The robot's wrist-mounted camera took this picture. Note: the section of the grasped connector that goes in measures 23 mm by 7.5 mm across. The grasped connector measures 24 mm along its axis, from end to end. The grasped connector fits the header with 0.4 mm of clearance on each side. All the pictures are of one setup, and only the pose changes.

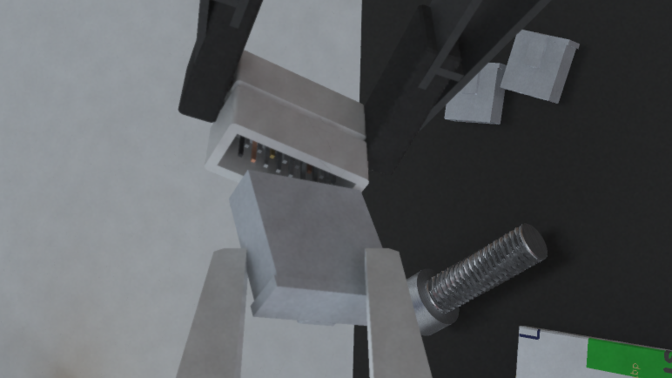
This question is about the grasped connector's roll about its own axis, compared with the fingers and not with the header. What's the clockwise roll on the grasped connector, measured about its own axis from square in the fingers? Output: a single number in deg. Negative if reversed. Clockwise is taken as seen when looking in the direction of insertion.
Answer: 30.3
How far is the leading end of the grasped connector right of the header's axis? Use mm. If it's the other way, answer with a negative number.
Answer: 1.6
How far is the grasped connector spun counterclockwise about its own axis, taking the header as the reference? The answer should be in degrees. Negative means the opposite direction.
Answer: 0.0
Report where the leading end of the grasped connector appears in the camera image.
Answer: (295, 193)

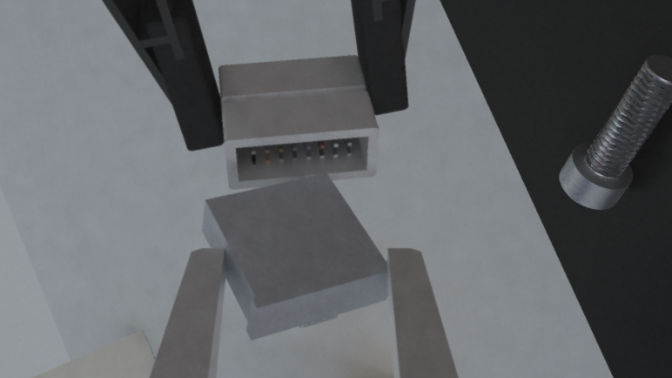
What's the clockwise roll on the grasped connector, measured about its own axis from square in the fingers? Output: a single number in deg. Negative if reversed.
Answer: 10.3
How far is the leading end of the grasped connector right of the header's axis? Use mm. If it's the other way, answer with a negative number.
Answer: -7.8
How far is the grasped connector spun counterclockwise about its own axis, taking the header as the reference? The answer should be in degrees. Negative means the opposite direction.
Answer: -9.2
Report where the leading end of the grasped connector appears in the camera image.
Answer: (264, 200)
